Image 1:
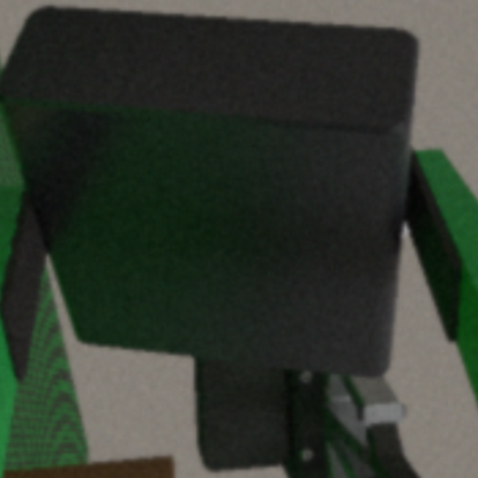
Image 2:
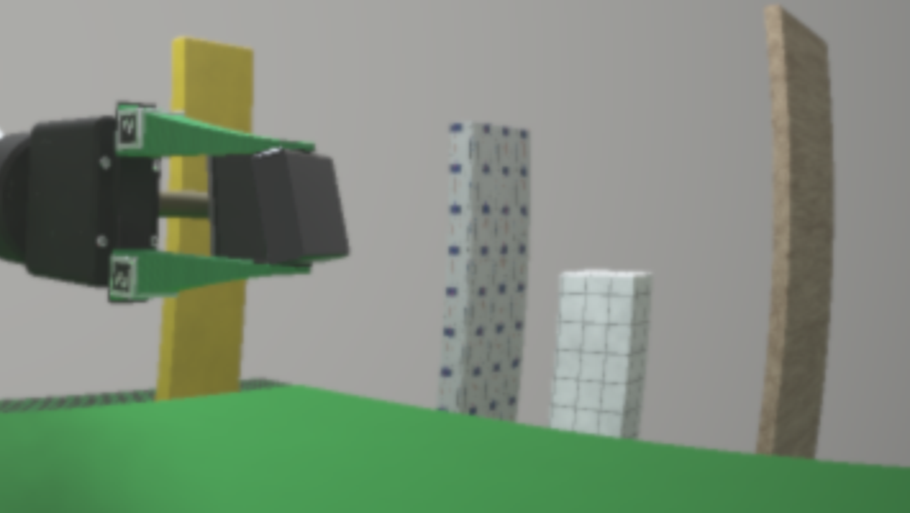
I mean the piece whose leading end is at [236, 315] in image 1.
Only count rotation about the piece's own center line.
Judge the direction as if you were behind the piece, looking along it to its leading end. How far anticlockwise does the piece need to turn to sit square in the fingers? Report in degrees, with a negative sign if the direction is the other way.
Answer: 15

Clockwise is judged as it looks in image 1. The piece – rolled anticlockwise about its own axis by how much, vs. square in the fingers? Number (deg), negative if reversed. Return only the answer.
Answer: -15

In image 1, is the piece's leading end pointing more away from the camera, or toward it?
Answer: Away
